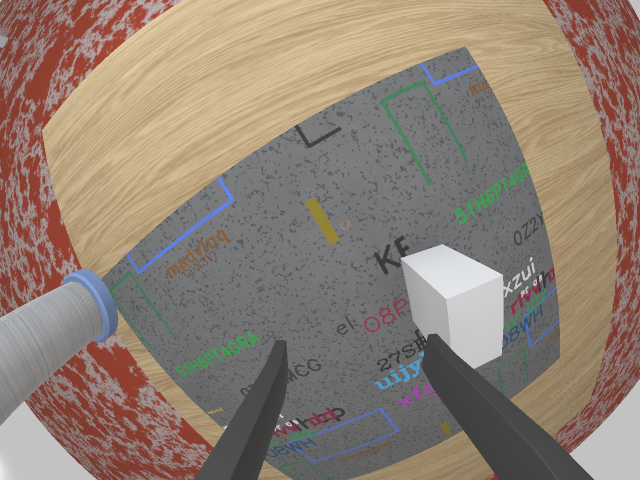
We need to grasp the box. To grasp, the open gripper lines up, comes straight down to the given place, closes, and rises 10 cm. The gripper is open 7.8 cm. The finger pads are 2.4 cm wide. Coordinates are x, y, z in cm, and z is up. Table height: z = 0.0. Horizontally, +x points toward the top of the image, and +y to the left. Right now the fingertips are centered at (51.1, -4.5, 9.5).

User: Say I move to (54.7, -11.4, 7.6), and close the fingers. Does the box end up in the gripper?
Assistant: Yes.

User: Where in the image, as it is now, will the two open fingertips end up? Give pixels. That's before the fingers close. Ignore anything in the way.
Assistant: (407, 283) and (508, 276)

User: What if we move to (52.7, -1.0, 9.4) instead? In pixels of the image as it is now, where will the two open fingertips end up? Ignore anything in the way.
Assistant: (221, 329) and (366, 331)

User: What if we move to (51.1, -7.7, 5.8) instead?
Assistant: (339, 325) and (445, 318)

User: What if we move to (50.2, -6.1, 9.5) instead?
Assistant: (316, 369) and (445, 358)
